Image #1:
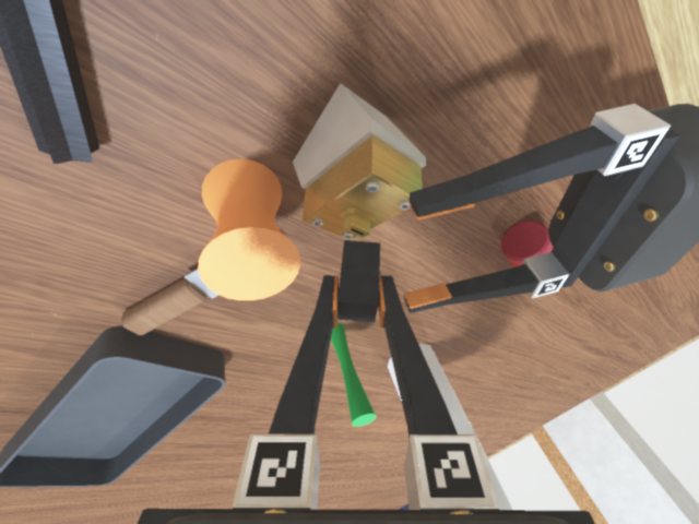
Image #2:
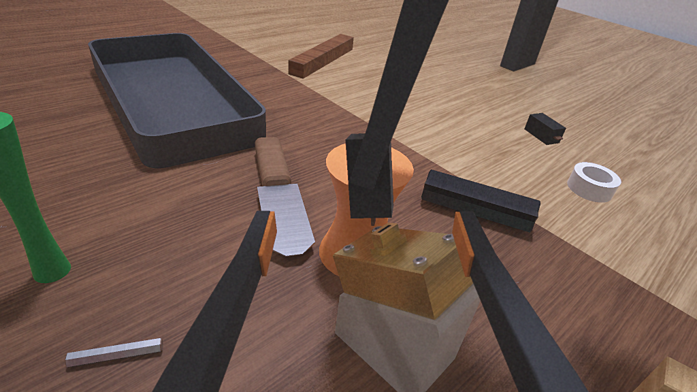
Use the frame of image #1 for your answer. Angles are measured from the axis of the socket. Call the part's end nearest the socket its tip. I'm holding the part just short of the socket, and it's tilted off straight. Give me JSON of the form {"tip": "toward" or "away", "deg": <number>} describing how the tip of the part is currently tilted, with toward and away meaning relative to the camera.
{"tip": "away", "deg": 11}
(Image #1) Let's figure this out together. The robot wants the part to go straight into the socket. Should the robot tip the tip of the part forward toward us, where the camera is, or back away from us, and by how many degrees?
Forward toward us, 11 degrees.
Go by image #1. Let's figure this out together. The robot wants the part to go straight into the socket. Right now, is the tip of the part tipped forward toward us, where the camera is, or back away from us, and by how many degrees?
Back away from us, 11 degrees.
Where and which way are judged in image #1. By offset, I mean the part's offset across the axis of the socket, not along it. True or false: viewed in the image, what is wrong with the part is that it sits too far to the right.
True
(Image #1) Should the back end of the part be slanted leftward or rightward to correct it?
It should be slanted rightward.
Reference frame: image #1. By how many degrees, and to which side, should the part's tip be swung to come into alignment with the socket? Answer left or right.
2 degrees, left
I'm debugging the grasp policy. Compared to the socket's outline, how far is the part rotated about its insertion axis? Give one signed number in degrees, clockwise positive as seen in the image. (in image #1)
-38°
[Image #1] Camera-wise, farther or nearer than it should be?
Farther
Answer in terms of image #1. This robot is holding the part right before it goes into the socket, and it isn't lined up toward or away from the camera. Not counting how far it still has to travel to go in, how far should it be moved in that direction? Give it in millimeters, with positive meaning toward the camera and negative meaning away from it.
+3.5 mm
